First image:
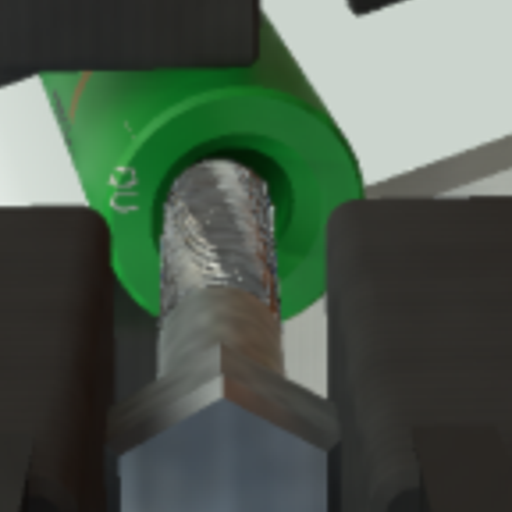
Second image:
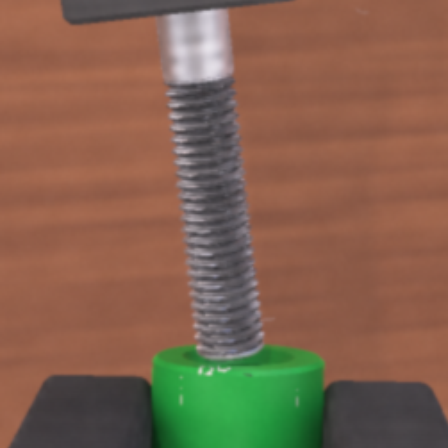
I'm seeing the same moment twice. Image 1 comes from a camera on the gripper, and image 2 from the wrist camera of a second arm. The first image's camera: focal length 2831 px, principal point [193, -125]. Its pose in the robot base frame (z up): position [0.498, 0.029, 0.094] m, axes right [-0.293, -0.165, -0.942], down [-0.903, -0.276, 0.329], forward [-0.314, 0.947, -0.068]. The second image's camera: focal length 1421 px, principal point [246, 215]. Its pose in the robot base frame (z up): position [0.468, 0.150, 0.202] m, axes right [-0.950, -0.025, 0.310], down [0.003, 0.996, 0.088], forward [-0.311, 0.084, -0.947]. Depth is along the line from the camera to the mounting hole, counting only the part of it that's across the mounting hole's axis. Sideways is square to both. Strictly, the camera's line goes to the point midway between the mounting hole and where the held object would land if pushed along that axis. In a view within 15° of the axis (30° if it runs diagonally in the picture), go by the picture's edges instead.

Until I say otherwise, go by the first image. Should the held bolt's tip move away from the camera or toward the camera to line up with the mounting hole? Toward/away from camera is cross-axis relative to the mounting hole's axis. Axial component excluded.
Away

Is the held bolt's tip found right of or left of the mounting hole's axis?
Left

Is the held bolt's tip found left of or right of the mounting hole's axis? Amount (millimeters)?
Left, 0.8 mm

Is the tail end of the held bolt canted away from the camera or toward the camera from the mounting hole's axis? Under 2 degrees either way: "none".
Toward

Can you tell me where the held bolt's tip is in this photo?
[217, 210]

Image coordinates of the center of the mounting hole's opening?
[236, 215]

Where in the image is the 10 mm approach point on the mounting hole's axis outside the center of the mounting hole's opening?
[274, 289]

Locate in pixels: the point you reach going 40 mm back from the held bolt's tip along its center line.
[223, 469]

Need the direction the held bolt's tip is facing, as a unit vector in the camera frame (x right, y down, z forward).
[0.00, -0.15, 0.99]

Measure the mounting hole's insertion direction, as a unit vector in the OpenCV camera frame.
[-0.18, -0.27, 0.95]

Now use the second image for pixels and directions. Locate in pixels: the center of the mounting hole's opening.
[238, 356]

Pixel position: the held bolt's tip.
[230, 349]

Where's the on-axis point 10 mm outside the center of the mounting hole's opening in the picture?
[240, 240]

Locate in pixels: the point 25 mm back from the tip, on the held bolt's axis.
[196, 60]

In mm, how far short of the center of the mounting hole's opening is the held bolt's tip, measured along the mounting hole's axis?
0.8 mm

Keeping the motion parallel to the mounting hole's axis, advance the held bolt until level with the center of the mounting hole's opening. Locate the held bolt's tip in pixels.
[230, 358]

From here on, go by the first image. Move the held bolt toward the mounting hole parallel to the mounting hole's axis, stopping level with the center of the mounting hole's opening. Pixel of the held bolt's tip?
[215, 205]
